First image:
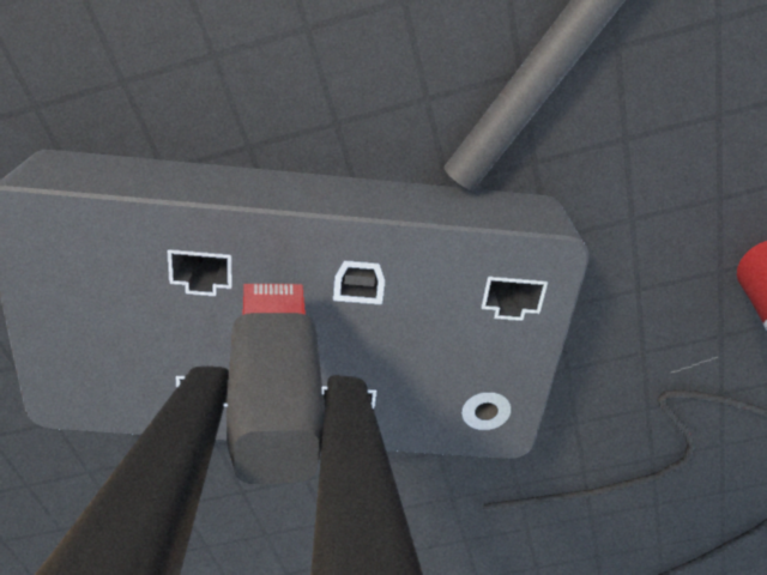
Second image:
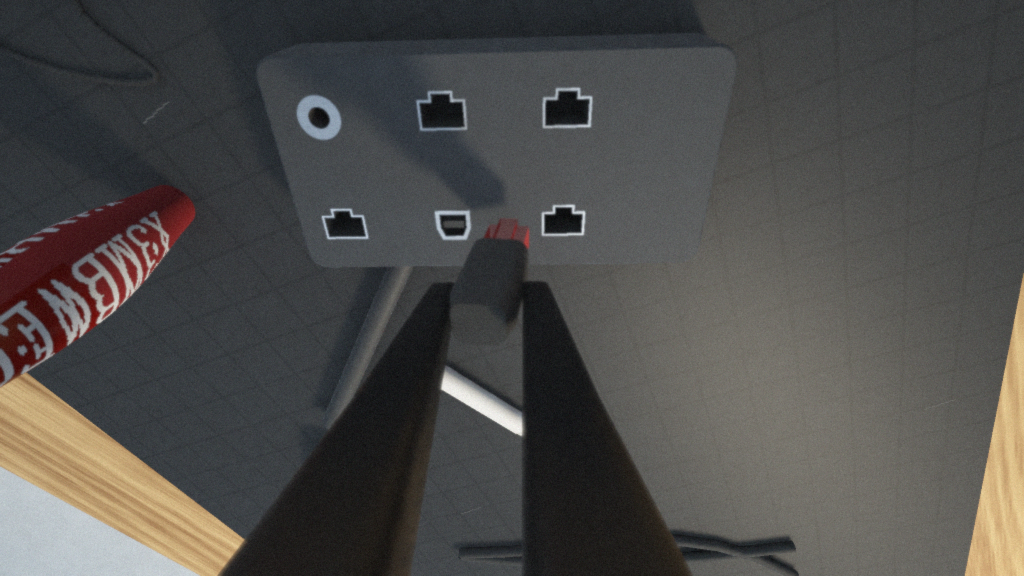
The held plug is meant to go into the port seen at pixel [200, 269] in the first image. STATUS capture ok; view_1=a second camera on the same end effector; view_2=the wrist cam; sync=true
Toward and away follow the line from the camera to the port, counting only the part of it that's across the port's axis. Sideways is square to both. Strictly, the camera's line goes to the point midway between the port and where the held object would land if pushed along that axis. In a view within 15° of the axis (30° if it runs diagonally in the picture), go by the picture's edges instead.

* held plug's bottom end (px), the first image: (273, 297)
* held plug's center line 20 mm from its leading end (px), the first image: (274, 357)
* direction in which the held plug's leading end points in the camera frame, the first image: [-0.15, -0.54, 0.83]
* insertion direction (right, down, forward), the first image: [-0.02, -0.52, 0.86]
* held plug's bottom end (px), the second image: (509, 235)
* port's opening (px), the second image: (563, 223)
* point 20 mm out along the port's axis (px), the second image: (568, 256)
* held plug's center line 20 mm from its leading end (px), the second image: (497, 269)
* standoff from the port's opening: 8 mm
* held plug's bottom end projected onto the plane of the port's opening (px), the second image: (510, 223)
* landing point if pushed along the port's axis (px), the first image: (277, 277)

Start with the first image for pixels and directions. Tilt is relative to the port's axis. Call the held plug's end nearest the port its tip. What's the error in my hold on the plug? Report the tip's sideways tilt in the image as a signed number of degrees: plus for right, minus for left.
-7.7°

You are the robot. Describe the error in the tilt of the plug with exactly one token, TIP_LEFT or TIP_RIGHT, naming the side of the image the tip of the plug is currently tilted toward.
TIP_LEFT

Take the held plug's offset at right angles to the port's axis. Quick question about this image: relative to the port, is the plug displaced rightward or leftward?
It's displaced rightward.

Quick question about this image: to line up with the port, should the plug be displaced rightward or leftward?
It should be displaced leftward.

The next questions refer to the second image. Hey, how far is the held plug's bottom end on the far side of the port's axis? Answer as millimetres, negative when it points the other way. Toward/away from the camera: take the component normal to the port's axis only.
-1
